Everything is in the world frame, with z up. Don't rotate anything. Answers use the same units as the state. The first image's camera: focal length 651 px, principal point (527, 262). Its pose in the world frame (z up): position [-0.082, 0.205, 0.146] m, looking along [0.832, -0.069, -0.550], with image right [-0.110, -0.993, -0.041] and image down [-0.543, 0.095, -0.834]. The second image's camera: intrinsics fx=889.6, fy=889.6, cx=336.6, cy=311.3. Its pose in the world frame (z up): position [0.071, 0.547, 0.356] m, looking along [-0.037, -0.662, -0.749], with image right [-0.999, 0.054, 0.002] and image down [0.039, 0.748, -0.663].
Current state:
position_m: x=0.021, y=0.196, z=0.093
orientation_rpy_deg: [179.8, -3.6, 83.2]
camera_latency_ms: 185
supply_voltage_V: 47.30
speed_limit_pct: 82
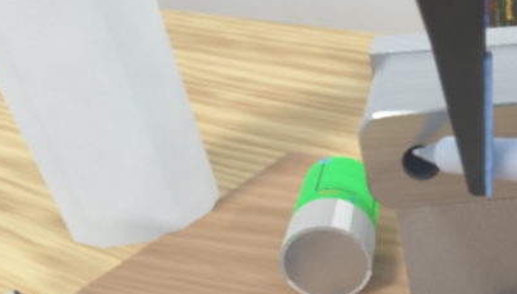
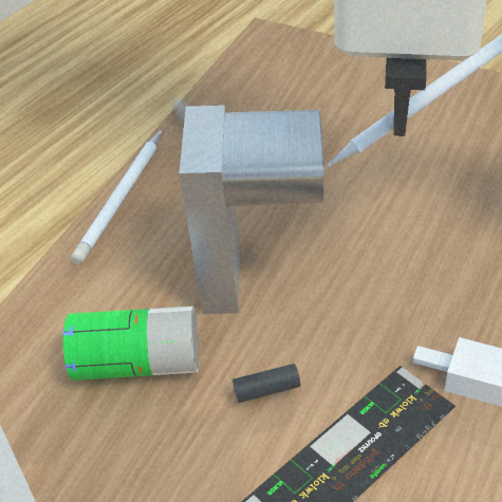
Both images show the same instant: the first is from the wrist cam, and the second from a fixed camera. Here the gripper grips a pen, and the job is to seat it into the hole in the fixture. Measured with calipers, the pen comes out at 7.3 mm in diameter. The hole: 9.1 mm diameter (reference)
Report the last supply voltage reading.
47.30 V
